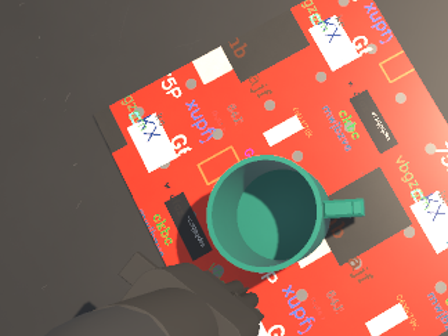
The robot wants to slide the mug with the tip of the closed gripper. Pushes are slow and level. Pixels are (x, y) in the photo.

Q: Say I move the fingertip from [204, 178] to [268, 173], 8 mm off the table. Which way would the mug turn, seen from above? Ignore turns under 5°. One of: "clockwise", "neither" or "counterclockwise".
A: clockwise
